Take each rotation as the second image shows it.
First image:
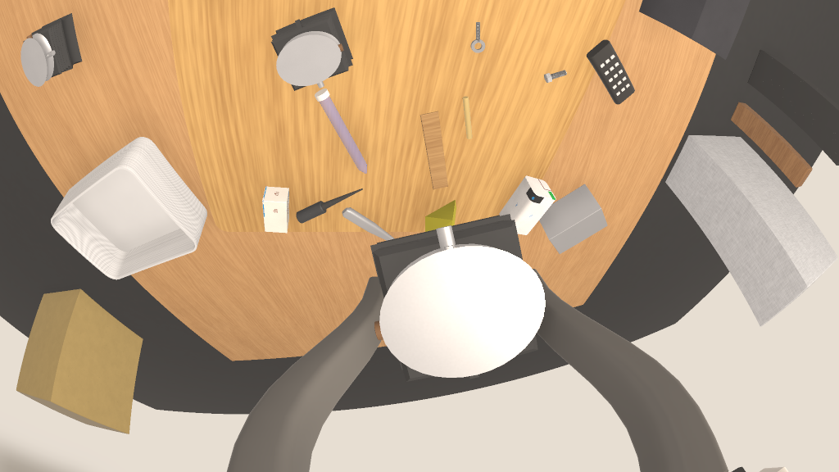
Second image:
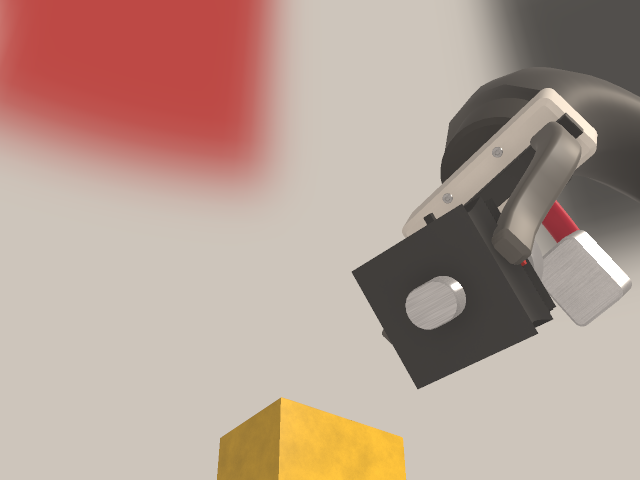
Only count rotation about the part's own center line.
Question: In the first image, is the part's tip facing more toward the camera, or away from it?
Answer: away
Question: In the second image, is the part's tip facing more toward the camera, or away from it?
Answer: toward
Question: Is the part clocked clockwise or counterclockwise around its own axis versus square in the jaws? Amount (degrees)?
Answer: 10° clockwise
